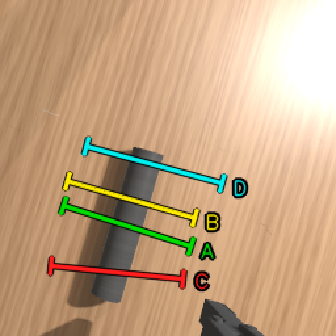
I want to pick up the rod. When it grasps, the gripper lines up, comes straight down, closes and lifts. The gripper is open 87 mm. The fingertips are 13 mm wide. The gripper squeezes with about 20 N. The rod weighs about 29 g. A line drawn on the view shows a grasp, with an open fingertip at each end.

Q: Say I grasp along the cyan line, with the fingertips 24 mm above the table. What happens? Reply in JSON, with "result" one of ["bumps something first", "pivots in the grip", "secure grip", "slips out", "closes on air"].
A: {"result": "closes on air"}
